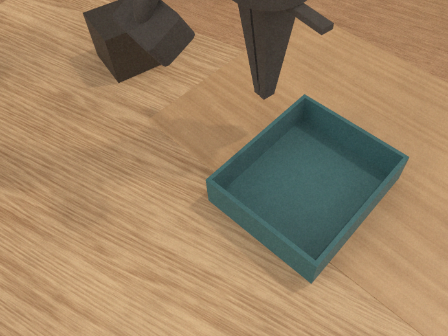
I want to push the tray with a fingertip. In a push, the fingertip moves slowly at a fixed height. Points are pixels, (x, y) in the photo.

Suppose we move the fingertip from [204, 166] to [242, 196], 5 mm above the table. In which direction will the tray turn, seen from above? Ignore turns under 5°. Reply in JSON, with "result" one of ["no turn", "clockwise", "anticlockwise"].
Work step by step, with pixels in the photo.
In the photo, it goes mostly right.
The center of mass is at [306, 182].
The push's line passes below the center of mass.
Pushing right, below the center of mass, turns it counterclockwise.
Answer: {"result": "anticlockwise"}
